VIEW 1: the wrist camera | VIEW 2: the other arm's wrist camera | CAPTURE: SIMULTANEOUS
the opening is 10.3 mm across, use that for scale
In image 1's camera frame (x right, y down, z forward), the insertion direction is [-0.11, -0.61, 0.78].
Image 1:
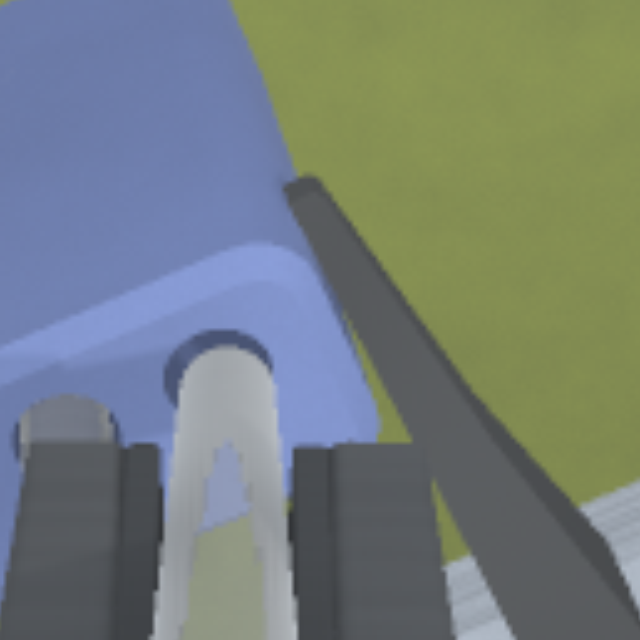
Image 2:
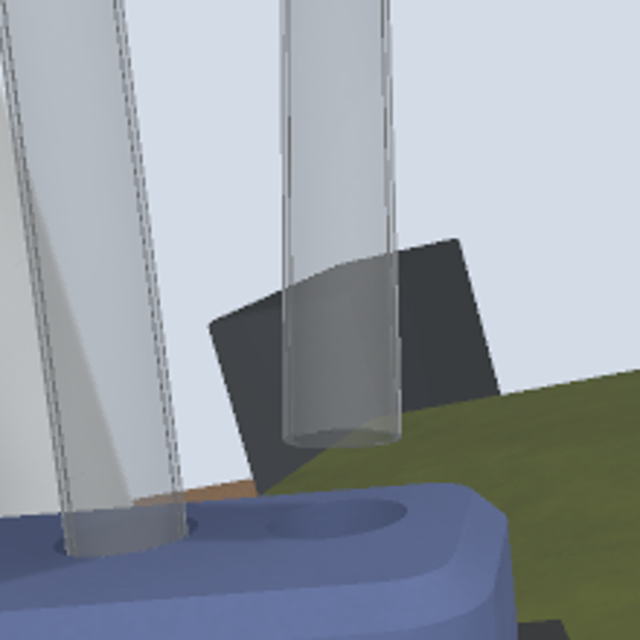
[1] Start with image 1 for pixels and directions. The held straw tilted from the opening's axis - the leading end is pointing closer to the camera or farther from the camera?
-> Farther

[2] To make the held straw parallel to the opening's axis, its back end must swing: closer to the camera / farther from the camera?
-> Farther

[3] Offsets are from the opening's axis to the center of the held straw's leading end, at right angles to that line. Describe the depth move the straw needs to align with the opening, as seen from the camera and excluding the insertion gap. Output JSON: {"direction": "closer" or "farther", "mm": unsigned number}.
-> {"direction": "farther", "mm": 1.7}

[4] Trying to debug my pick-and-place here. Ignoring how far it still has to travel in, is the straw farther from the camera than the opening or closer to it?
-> Closer
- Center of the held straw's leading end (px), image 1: [227, 393]
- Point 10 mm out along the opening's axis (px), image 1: [232, 436]
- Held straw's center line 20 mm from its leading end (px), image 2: [338, 181]
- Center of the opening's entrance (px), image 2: [337, 518]
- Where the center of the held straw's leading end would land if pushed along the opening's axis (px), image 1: [219, 360]

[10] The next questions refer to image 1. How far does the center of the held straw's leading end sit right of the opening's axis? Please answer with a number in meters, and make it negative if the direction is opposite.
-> 0.0004
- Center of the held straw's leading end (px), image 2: [343, 439]
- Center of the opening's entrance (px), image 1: [218, 376]
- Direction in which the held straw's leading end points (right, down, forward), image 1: [0.03, -0.30, 0.95]

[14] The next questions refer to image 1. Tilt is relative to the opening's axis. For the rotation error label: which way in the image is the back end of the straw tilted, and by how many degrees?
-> Left, 3°

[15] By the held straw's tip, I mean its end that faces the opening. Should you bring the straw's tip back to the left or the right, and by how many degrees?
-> The left, 3°
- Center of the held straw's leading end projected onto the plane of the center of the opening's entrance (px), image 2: [351, 511]
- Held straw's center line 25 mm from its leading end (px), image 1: [226, 465]
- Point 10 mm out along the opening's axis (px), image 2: [323, 384]

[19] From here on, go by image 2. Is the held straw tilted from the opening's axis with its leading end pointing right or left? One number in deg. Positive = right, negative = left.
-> -5
